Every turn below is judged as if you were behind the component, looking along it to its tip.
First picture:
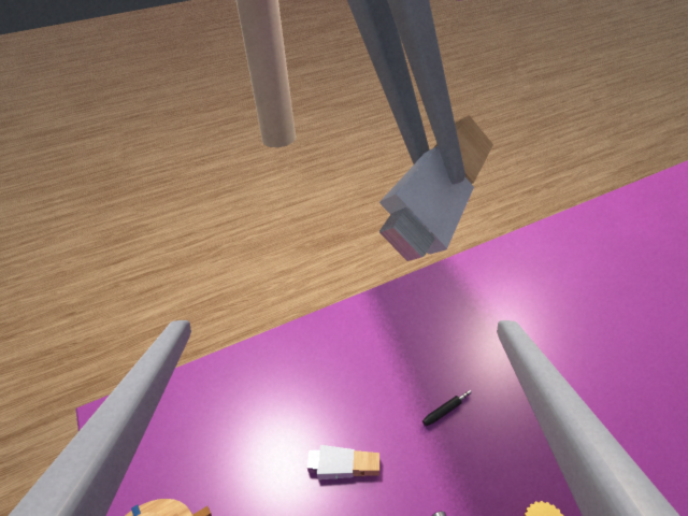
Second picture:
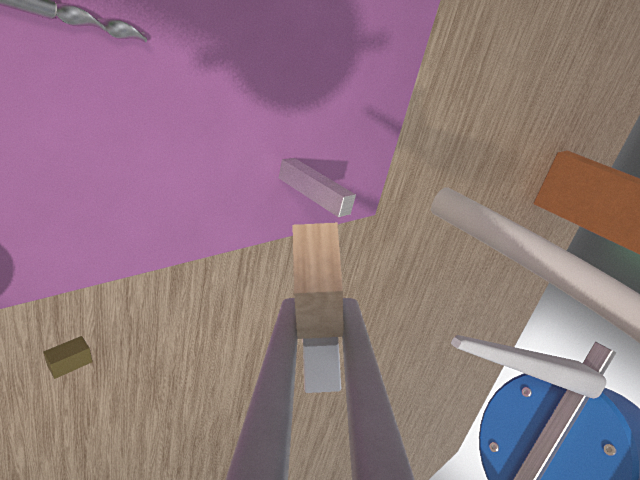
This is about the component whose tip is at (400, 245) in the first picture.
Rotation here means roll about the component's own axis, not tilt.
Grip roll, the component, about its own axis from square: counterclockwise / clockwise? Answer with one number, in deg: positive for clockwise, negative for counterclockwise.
-3
